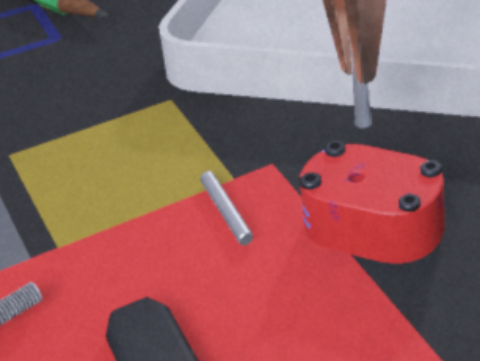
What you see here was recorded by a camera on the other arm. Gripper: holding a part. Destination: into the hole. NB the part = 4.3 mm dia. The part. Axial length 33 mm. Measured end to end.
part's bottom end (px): (363, 124)
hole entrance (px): (356, 176)
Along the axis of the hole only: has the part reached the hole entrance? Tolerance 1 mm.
no
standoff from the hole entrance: 17.0 mm
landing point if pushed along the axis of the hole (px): (366, 174)
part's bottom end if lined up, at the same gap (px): (352, 126)
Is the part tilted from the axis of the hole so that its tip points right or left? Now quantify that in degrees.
0°
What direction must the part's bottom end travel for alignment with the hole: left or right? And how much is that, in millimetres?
left, 2.9 mm
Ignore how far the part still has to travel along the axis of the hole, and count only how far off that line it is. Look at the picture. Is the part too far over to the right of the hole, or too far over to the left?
right
